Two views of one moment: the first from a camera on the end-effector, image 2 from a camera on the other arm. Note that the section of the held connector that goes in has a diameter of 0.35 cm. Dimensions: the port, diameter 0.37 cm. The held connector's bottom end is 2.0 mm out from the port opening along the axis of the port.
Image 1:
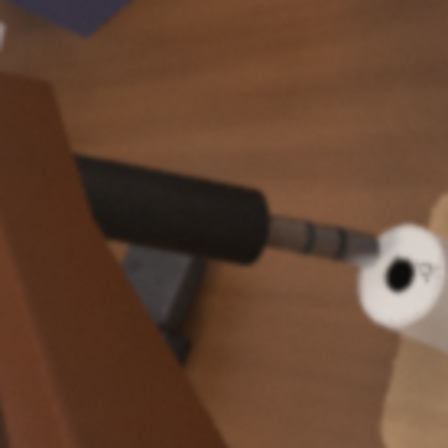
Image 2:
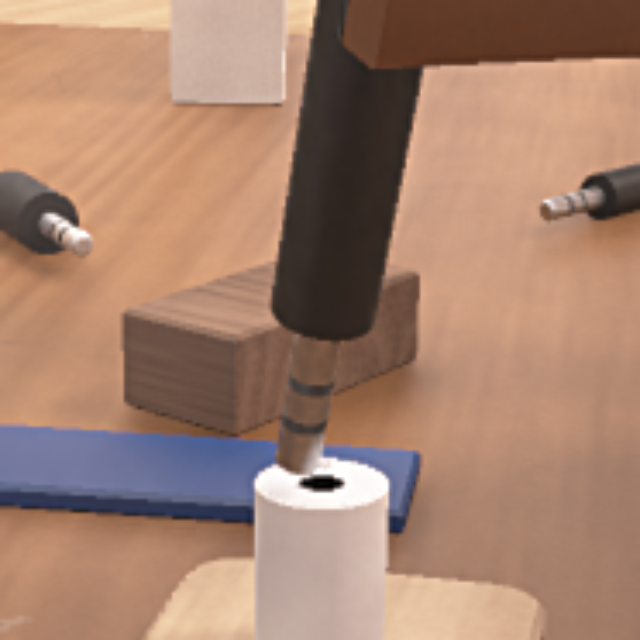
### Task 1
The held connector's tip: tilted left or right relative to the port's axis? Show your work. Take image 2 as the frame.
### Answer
Tip at [296, 466]
30 mm back along its center line: [357, 112]
If it were straight, that would be at [299, 76]
The difference has a component of 57.2 px right
At about 14.31 px/mm, that's 57.2 / 14.31 = 4.0 mm
Its tail end leans asin(4.0 / 30) = 8° that way, so its tip points left
Final answer: left
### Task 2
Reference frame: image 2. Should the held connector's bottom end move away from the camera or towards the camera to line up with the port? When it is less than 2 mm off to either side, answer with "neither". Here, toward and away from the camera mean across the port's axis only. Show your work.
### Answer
Image 2: tip at [296, 466], port at [321, 483]
Image 1: tip at [374, 251], port at [400, 275]
Let g be the gap along the axis, d the offset away from image 2's camera, and s the offset to the right in image 2
s ≈ -2.0 mm
In image 2 it looks 1.3 mm out along the axis: 0.93 g + 0.38 d = 1.3
In image 1 it looks 3.0 mm out along the axis: 0.7 g - 0.65 d - 0.3 s = 3.0
Solving: g = 2.0 mm, d = -1.5 mm
Final answer: neither
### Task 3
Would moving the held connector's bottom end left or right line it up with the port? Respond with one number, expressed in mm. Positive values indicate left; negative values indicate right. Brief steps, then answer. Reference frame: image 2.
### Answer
Tip at [296, 466], port at [321, 483]
Gap along the axis ≈ 2.0 mm
Pushed straight in, it lands at [296, 490]
Its miss has a component of 25.6 px left
Scale that way ≈ 12.8 px/mm
Offset = 25.6 / 12.8 = 2.0 mm
Final answer: -2.0
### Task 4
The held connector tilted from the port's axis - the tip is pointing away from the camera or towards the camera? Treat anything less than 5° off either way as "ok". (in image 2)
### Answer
away
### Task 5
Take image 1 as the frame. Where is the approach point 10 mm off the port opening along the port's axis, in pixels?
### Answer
[327, 241]
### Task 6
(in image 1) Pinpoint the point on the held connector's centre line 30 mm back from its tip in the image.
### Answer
[100, 198]
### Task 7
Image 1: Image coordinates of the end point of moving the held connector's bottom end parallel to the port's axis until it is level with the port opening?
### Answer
[388, 257]
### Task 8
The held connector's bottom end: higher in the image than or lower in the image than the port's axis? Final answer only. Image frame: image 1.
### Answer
higher
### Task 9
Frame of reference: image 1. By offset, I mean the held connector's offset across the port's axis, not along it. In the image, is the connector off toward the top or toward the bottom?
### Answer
Top
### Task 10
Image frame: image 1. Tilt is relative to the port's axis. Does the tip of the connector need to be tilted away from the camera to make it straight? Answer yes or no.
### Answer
yes
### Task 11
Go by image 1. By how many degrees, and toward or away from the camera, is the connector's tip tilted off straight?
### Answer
9 degrees, toward the camera.
